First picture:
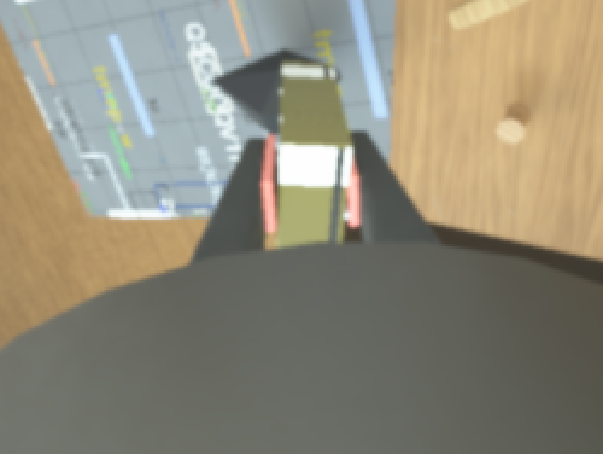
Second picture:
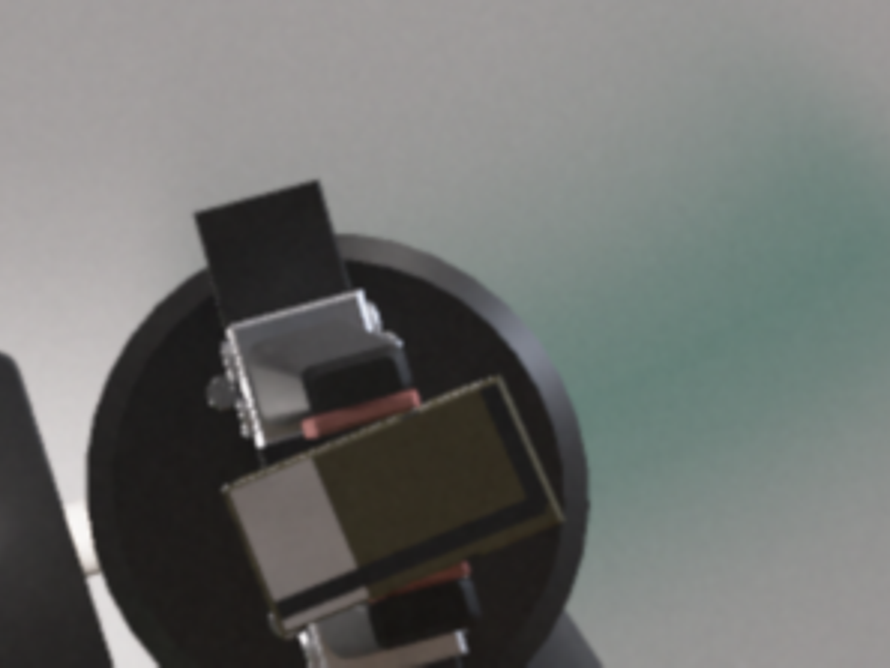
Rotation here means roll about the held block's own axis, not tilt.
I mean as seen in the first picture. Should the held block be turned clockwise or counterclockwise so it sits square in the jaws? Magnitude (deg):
Counterclockwise, 7°
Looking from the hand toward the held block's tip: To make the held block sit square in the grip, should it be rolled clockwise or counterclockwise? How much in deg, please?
Counterclockwise, 7°
